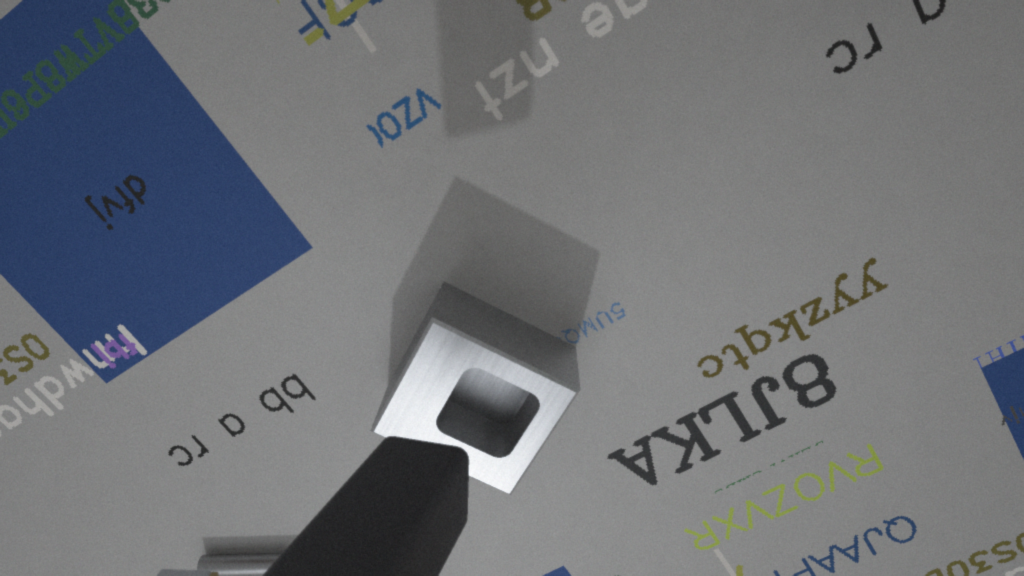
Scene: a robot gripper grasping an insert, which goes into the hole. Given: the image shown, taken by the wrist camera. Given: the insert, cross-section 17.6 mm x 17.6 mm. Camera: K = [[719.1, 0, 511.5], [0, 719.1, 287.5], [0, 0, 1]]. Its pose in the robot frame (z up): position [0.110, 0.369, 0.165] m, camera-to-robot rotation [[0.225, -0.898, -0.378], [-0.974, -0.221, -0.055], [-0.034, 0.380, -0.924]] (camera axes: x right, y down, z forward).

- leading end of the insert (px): (424, 482)
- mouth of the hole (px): (487, 414)
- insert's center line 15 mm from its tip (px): (394, 526)
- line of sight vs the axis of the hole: 32.5°
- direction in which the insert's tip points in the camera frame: [0.24, -0.25, 0.94]
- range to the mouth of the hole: 17.0 cm
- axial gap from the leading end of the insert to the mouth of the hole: 30 mm
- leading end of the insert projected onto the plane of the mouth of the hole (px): (443, 400)
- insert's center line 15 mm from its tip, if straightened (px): (411, 536)
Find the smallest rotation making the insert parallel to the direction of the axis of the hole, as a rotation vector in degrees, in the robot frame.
[13, -4, 0]
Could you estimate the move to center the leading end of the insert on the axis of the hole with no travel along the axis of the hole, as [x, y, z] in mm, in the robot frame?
[-1.0, -10.6, 0.0]
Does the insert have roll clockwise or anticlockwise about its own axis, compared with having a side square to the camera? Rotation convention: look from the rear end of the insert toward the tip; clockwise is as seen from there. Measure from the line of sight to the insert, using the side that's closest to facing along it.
anticlockwise
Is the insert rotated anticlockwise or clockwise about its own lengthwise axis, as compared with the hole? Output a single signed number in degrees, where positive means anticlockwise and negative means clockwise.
26.5
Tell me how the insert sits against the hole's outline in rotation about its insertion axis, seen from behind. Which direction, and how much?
Counterclockwise, 26.5 degrees
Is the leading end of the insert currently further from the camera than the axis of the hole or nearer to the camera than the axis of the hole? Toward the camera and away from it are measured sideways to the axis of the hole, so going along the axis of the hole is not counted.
nearer
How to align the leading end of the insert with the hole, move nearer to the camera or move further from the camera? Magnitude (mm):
2 mm further
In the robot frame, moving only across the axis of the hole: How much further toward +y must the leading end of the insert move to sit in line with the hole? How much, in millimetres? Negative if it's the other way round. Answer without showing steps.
-11
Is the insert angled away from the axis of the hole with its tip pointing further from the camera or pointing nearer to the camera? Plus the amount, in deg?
5.0° further
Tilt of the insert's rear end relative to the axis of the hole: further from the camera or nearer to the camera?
nearer
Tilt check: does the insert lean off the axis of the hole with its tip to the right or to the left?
right
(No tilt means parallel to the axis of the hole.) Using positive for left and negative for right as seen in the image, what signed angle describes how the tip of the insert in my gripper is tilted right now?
-12.8°
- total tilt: 13.7°
